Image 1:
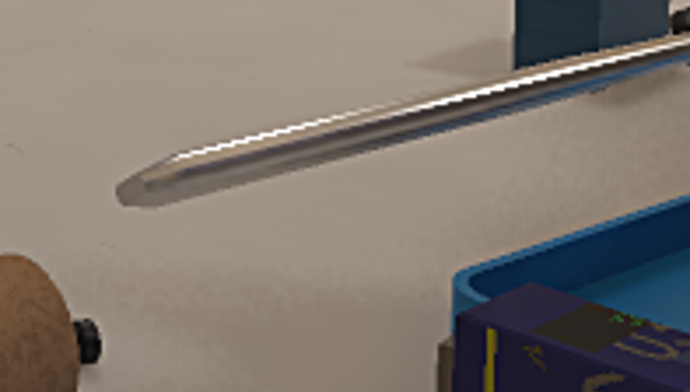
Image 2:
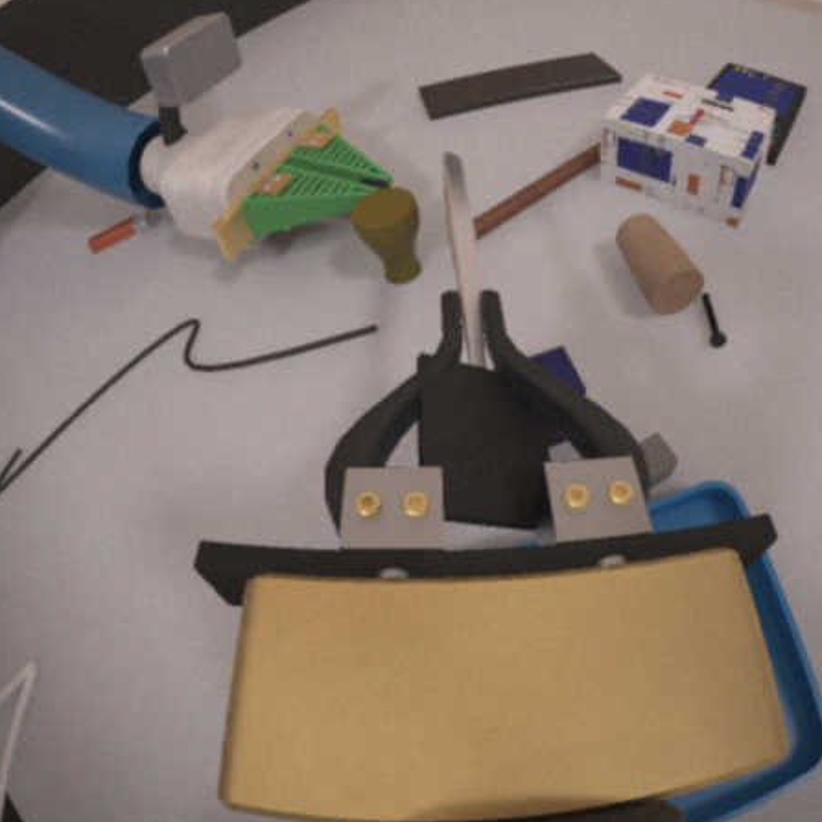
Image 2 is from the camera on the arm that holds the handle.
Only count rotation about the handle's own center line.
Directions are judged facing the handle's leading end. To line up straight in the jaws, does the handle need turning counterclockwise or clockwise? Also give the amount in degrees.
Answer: 23° clockwise
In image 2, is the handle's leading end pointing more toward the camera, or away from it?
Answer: away
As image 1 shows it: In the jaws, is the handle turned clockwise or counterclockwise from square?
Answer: counterclockwise
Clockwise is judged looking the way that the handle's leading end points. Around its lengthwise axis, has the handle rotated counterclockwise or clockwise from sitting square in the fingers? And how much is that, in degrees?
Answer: 23° clockwise
